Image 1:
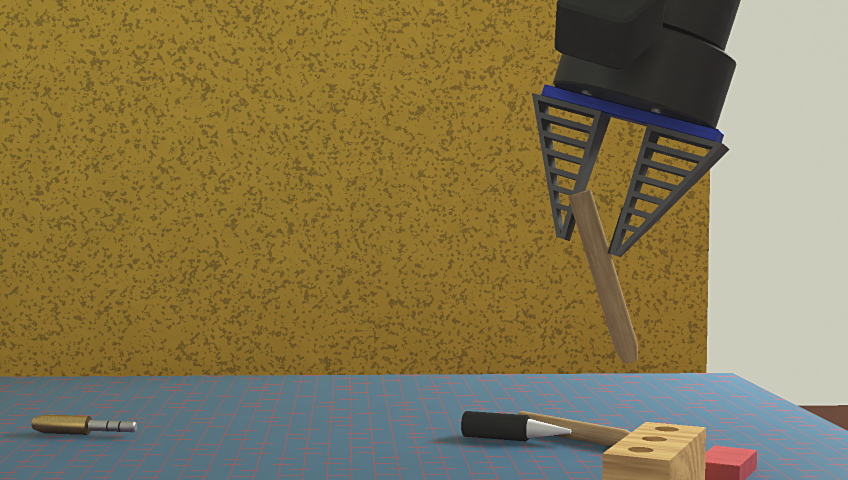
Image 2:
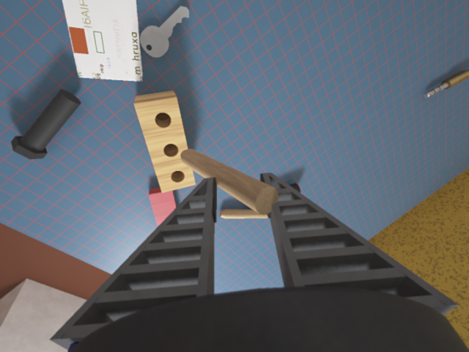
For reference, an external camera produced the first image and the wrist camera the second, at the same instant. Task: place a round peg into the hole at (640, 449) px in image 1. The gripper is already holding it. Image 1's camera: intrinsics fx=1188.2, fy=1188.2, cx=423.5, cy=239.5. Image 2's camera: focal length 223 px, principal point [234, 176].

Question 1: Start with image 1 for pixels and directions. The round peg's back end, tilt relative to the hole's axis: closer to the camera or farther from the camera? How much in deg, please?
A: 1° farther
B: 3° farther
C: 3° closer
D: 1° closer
C
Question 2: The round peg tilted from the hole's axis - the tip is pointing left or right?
Right
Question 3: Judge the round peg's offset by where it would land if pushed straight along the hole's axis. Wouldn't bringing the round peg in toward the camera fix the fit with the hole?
Yes
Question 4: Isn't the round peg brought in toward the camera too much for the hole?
No
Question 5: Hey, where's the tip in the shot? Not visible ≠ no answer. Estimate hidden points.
[630, 361]
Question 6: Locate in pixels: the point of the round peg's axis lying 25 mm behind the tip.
[615, 311]
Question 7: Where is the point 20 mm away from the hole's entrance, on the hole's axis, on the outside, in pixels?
[641, 407]
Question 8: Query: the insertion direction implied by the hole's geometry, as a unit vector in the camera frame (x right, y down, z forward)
[-0.01, 1.00, 0.05]
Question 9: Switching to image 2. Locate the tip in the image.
[185, 155]
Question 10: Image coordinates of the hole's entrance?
[163, 120]
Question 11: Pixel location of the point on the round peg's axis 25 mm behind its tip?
[201, 163]
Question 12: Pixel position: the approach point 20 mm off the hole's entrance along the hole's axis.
[164, 127]
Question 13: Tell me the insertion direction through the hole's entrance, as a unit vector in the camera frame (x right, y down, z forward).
[-0.31, -0.47, 0.83]
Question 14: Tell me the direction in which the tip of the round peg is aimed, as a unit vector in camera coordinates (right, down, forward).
[-0.54, -0.28, 0.79]
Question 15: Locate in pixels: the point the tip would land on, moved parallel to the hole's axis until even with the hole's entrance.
[179, 136]
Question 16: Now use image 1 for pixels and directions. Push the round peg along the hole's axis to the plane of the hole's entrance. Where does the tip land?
[629, 441]
